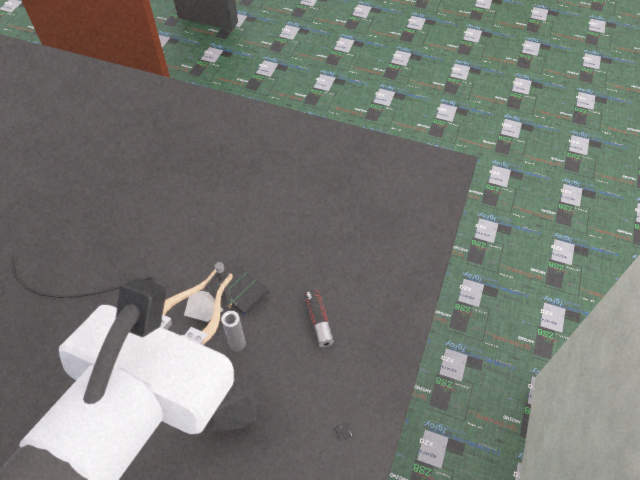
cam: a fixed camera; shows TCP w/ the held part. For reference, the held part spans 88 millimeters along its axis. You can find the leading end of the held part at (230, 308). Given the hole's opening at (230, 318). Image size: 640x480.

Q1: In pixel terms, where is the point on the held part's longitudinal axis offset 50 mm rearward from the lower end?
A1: (223, 285)

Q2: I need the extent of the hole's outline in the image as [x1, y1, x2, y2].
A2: [224, 313, 235, 323]

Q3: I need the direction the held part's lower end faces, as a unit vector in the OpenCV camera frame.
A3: [0.00, 0.58, 0.82]

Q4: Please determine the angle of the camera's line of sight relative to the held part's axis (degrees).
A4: 30°

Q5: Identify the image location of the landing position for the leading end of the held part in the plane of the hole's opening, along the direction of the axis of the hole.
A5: (232, 317)

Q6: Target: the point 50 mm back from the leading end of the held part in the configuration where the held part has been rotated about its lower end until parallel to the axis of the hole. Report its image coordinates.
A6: (223, 286)

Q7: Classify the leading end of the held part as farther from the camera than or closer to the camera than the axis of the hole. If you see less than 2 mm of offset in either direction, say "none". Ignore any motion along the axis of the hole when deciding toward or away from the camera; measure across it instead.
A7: none

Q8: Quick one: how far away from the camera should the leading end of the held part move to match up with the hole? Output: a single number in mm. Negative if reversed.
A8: -1
